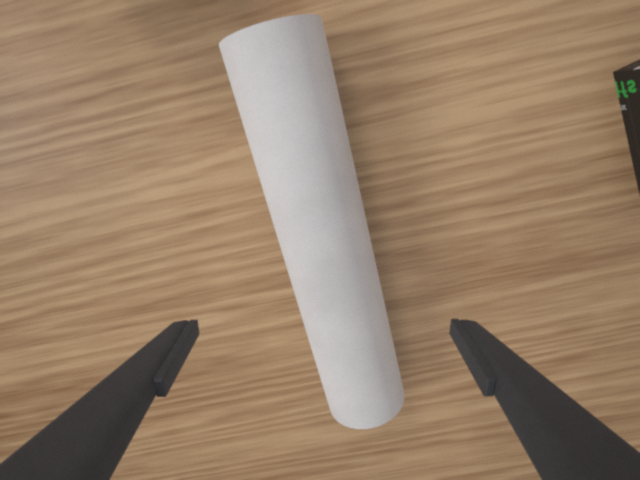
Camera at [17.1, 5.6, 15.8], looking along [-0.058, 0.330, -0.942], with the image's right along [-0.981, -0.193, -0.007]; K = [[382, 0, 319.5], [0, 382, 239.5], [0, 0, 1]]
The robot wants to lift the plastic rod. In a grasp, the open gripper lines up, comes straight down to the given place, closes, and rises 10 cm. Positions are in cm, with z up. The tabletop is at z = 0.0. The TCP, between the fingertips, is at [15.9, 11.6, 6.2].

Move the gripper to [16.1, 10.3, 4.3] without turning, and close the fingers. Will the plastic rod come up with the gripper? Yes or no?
No

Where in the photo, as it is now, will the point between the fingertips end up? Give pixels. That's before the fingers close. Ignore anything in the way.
[326, 260]

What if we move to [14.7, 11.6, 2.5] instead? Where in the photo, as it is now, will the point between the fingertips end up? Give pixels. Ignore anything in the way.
[353, 279]

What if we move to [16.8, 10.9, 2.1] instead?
[304, 249]

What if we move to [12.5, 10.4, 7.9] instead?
[469, 347]

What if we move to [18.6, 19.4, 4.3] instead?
[219, 455]

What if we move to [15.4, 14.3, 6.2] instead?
[323, 402]

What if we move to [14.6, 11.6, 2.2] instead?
[357, 276]
